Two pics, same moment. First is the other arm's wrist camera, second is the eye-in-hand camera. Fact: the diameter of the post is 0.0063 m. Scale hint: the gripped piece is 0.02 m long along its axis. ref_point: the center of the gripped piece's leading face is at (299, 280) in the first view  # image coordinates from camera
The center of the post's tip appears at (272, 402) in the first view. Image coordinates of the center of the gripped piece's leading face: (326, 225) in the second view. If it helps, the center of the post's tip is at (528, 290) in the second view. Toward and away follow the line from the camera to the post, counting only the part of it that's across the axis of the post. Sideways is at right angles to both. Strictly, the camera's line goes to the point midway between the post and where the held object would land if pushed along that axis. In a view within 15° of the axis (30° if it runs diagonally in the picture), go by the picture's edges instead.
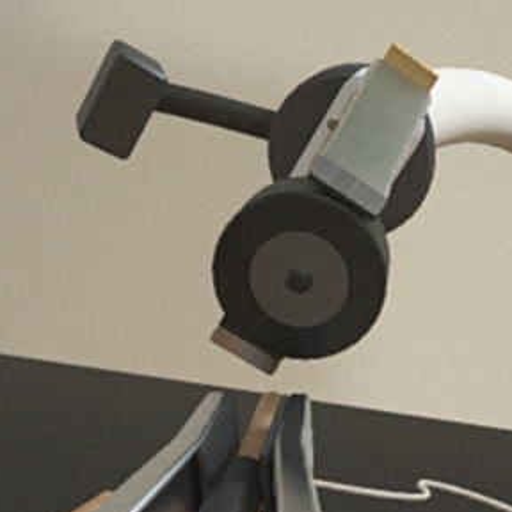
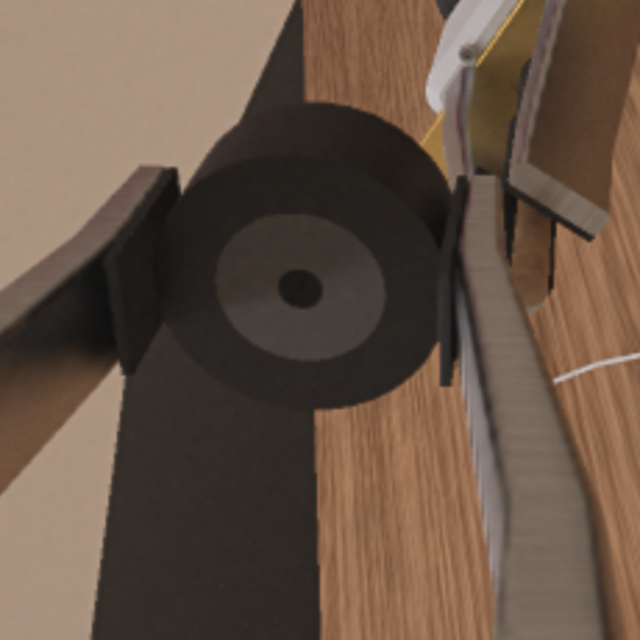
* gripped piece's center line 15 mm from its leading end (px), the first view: (307, 263)
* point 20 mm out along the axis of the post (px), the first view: (284, 371)
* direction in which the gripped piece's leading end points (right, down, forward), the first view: [-0.01, 0.44, -0.90]
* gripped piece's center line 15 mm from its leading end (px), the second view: (307, 272)
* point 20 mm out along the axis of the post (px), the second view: (523, 359)
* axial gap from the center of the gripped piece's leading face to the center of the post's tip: 0.2 mm
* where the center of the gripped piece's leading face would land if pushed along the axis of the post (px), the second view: (326, 224)
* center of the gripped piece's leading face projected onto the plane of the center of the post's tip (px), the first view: (299, 280)
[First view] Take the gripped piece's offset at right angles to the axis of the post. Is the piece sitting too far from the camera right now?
No
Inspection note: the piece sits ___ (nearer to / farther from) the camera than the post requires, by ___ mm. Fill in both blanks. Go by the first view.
Nearer to, 33.4 mm
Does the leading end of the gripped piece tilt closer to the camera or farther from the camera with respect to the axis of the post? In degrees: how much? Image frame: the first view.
0.0 degrees
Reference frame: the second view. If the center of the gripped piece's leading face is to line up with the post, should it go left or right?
right
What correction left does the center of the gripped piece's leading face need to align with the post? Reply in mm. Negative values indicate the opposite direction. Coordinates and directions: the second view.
-33.7
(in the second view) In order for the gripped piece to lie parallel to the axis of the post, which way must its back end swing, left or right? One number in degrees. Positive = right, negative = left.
0.0
